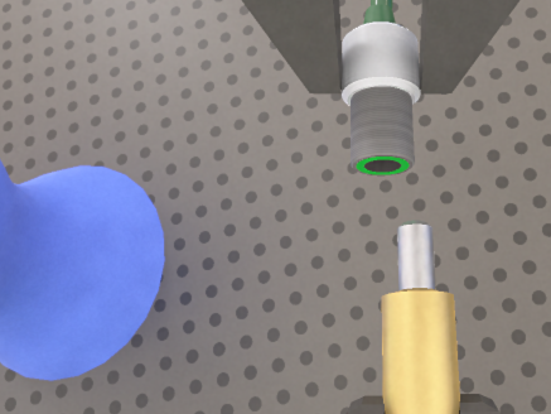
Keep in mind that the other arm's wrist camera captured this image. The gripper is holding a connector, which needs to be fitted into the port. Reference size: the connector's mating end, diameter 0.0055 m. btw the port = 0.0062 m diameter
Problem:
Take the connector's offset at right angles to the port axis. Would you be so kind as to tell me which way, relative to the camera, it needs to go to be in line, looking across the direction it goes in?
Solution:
Away from the camera
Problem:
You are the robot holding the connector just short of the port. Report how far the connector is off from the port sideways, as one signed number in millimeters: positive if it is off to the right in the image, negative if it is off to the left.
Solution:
+4.8 mm
